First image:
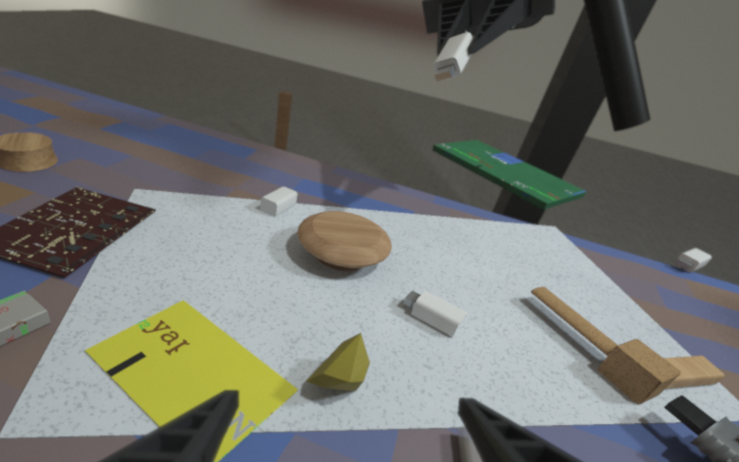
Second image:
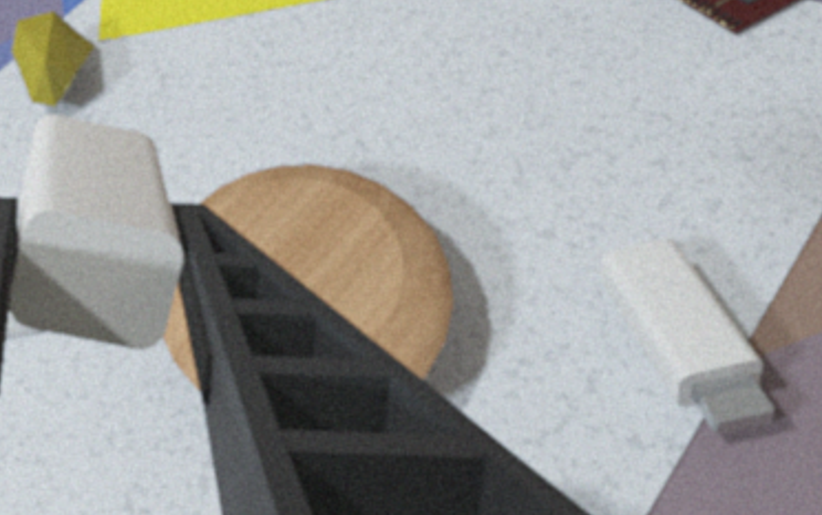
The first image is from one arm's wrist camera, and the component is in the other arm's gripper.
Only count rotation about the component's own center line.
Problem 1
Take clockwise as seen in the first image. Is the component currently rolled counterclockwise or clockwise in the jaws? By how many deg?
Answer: Counterclockwise, 10 degrees
